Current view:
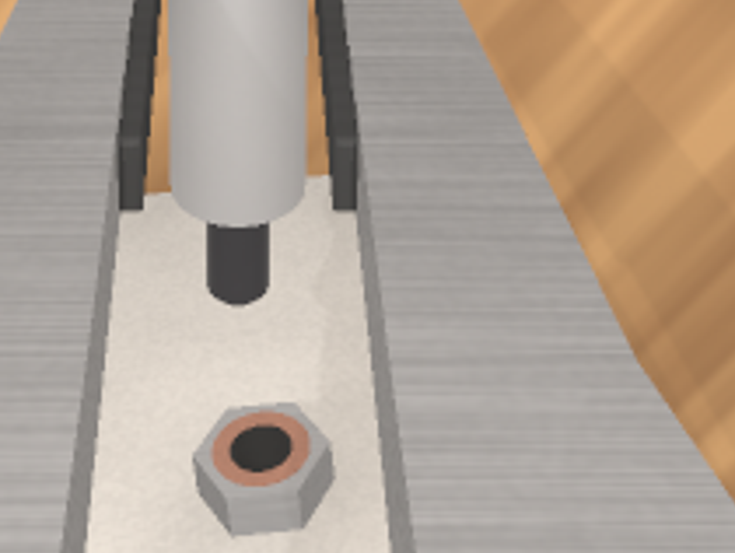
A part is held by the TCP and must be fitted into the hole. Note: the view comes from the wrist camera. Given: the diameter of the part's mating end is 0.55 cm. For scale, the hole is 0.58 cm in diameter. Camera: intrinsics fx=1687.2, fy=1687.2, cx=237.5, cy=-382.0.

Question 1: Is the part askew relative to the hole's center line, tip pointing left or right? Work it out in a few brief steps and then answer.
Tip at (237, 291)
20 mm back along its center line: (237, 93)
If it were straight, that would be at (209, 94)
The difference has a component of 28.2 px right
At about 11.67 px/mm, that's 28.2 / 11.67 = 2.4 mm
Its back end leans asin(2.4 / 20) = 7° that way, so its tip points left
Answer: Left
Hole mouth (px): (261, 448)
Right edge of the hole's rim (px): (292, 443)
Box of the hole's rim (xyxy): [229, 424, 292, 472]
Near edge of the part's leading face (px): (240, 306)
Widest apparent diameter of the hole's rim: 64 px
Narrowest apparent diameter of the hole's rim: 47 px
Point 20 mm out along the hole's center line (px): (234, 262)
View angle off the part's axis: 52°
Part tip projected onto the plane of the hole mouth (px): (260, 448)
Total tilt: 7°
